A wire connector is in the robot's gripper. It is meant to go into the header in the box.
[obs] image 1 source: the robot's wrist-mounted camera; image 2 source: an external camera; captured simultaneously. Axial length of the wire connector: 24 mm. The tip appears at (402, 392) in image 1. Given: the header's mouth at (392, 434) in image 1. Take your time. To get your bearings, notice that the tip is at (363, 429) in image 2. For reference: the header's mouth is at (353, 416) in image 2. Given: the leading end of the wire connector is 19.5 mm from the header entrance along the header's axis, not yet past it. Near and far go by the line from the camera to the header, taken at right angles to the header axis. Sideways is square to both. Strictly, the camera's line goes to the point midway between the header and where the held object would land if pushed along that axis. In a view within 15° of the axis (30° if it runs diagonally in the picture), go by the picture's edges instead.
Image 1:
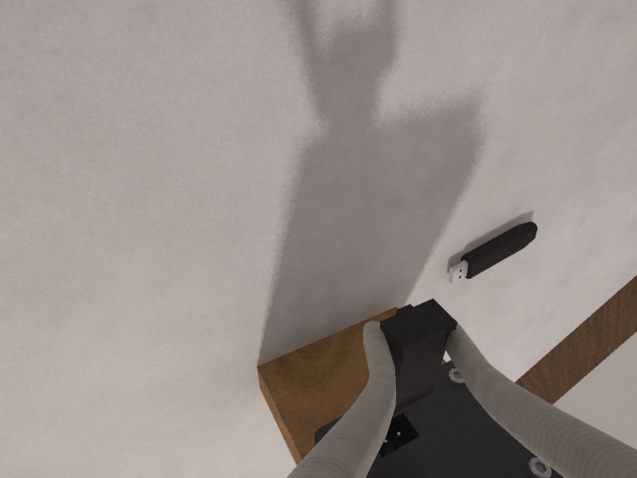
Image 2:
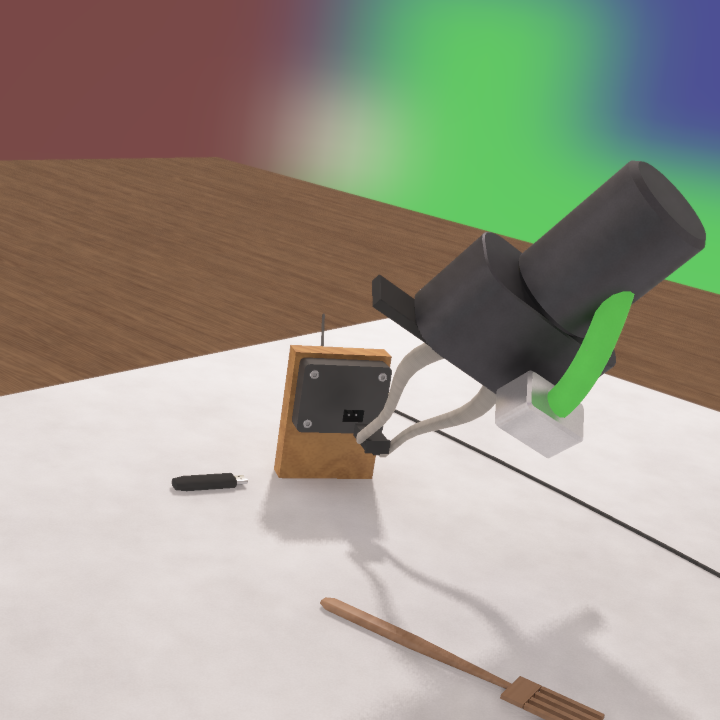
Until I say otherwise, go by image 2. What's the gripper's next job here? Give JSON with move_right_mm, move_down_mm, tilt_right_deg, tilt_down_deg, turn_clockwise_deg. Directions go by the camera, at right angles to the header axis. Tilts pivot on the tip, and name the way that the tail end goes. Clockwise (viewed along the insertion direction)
{"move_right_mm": 0.0, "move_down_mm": 0.0, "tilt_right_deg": 0, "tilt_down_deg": 0, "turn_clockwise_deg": 0}
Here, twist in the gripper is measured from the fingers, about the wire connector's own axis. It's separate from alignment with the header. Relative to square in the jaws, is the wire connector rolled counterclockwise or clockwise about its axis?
Counterclockwise
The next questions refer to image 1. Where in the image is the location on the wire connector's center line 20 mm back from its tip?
(415, 336)
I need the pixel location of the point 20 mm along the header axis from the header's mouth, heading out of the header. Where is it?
(403, 391)
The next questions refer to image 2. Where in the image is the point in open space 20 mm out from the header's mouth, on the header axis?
(364, 429)
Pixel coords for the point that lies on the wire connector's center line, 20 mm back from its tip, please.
(375, 444)
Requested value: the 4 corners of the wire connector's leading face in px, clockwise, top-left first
(354, 423), (374, 423), (373, 435), (352, 434)
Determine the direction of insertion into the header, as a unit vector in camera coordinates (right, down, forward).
[-0.30, -0.32, 0.90]
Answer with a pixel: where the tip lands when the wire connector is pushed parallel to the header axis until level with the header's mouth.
(353, 415)
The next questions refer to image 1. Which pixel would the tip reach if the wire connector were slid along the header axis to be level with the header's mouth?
(393, 434)
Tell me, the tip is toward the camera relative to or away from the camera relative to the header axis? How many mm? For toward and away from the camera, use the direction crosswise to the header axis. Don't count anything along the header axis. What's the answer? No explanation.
0.0 mm
